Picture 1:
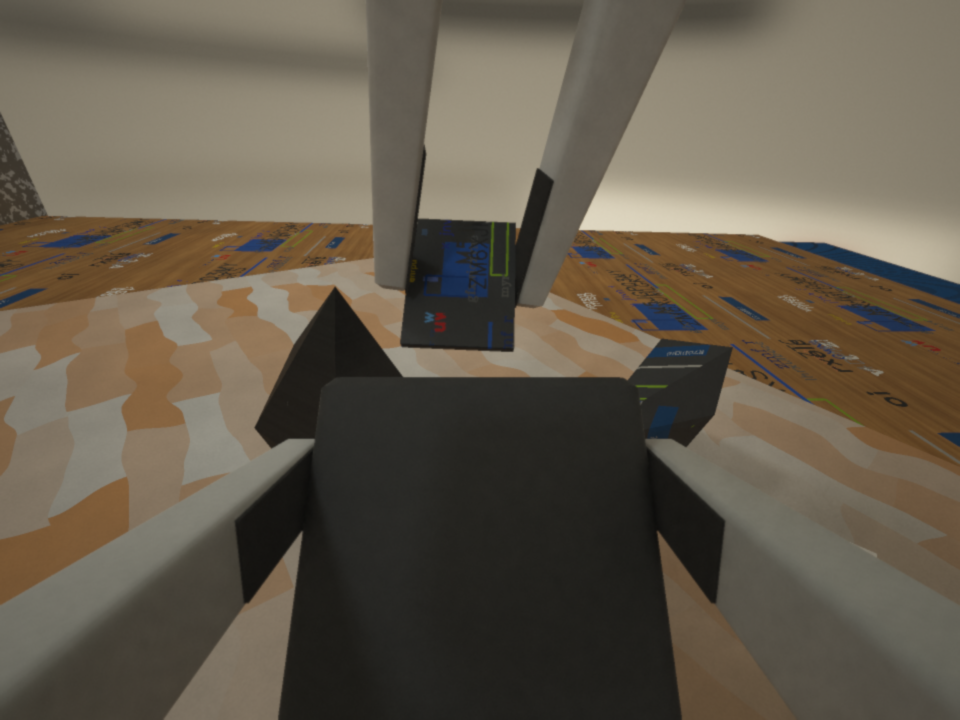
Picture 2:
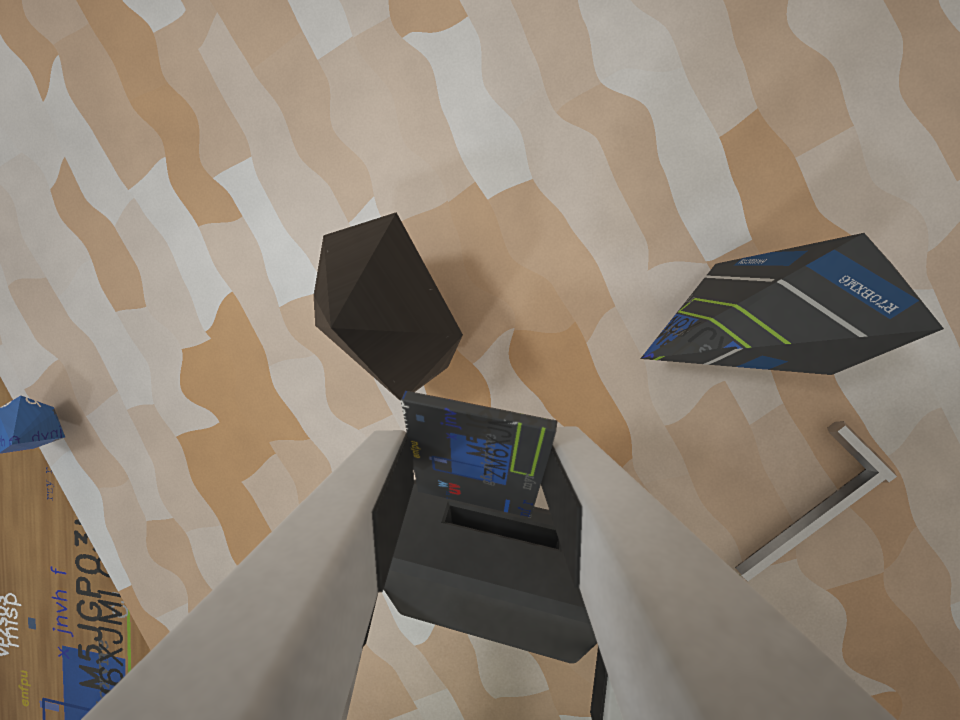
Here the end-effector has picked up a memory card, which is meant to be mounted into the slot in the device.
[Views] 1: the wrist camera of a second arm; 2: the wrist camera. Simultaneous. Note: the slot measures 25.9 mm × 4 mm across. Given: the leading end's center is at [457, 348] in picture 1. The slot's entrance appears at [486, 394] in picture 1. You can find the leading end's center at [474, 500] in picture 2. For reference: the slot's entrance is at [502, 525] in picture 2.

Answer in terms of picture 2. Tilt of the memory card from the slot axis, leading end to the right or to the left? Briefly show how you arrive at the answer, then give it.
Leading end at [474, 500]
30 mm back along its center line: [477, 417]
If it were straight, that would be at [470, 415]
The difference has a component of 7.5 px to the right
At about 6.43 px/mm, that's 7.5 / 6.43 = 1.2 mm
Its rear end leans asin(1.2 / 30) = 2° that way, so its leading end points to the left
=> Left

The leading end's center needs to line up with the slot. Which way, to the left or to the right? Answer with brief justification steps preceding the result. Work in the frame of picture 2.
Leading end at [474, 500], slot at [502, 525]
Gap along the axis ≈ 10.0 mm
Pushed straight in, it lands at [475, 519]
Its miss has a component of 26.9 px to the left
Scale that way ≈ 4.44 px/mm
Offset = 26.9 / 4.44 = 6.1 mm
=> Right

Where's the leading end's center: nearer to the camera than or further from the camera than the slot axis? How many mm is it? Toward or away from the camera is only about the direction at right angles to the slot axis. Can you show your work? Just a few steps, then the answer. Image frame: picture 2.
Picture 2: leading end at [474, 500], slot at [502, 525]
Picture 1: leading end at [457, 348], slot at [486, 394]
Let g be the gap along the axis, d the offset away from picture 2's camera, and s the offset to the right in picture 2
s ≈ -6.1 mm
In picture 2 it looks 4.3 mm out along the axis: 0.37 g + 0.93 d + 0.08 s = 4.3
In picture 1 it looks 9.7 mm out along the axis: 0.97 g - 0.24 d - 0.06 s = 9.7
Solving: g = 9.9 mm, d = 1.2 mm
=> 1.2 mm further

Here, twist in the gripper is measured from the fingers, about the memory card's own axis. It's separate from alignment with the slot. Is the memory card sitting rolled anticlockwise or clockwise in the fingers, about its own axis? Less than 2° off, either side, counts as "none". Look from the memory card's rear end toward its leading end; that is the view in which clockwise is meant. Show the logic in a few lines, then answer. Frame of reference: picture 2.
Across its leading end, its midline runs from [419, 487] to [531, 513]
Square in the fingers, that would run from [416, 500] to [531, 499]
So it's rolled about 14° clockwise
=> Clockwise

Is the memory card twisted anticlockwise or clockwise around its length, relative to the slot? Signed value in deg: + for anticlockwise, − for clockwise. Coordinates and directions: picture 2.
1
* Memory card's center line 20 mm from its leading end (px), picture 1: [462, 266]
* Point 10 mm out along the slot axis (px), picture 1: [486, 348]
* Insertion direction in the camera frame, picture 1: [0.00, 0.94, -0.33]
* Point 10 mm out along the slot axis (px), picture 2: [503, 506]
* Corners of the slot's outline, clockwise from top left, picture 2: [449, 504], [561, 530], [559, 548], [444, 520]
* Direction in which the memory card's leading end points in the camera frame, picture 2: [-0.03, 0.68, 0.73]
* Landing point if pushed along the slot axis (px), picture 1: [456, 394]
